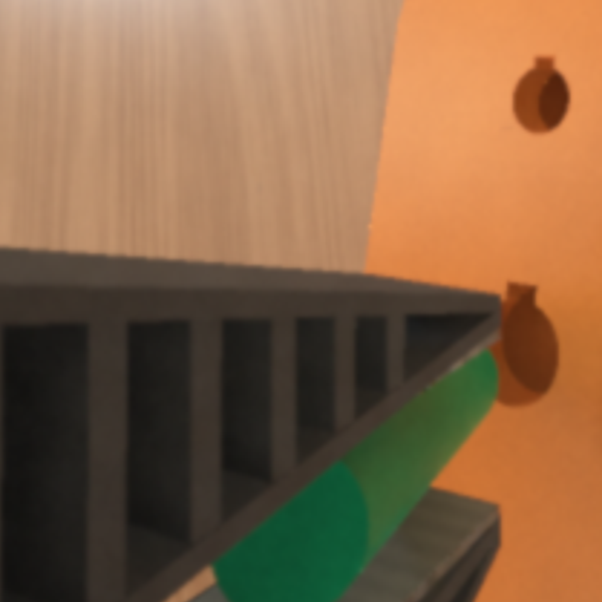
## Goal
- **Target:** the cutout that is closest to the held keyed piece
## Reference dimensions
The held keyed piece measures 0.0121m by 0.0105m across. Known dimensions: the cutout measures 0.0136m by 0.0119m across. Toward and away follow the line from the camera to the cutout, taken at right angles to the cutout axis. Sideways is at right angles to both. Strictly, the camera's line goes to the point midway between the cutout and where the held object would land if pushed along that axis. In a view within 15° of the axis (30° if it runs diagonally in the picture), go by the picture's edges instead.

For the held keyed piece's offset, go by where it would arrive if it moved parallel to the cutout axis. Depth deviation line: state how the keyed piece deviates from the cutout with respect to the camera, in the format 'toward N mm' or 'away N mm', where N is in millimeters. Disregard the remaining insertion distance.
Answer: away 3 mm
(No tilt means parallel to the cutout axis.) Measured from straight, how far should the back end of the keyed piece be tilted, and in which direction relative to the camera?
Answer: 20.8°, away from the camera
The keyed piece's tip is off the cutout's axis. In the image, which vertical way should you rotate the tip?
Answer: Down
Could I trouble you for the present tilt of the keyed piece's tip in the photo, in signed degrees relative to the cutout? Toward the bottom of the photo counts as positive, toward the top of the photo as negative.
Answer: -8.0°
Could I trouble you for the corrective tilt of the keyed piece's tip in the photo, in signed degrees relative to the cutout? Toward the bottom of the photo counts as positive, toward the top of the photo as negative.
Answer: +8.0°
